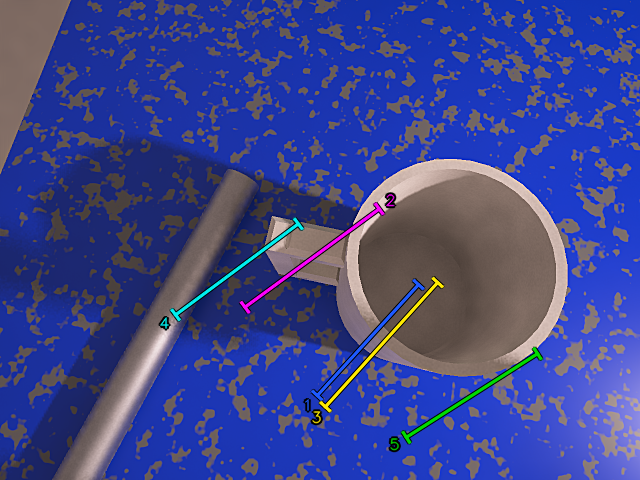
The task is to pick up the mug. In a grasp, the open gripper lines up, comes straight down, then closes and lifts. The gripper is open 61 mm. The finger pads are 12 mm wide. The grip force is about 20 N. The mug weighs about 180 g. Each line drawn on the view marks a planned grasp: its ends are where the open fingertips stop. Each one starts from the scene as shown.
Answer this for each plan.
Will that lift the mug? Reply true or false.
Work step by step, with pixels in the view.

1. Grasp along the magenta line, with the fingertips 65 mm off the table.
Open fingertips: [245, 307] and [379, 208]
Way in: a finger hits the mug at [396, 186].
Answer: false

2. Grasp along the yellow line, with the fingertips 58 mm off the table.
Open fingertips: [325, 406] and [437, 282]
Way in: clear.
The fingers overlap it by 31 mm from their tips.
Width at the pads: 4 mm
Once gripped, the pads press on it head-on.
Weight: about 180 g
Center of mass: [405, 279], 30 mm horizontally from the middle of where it's gripped
The pads can hold that.
Answer: true
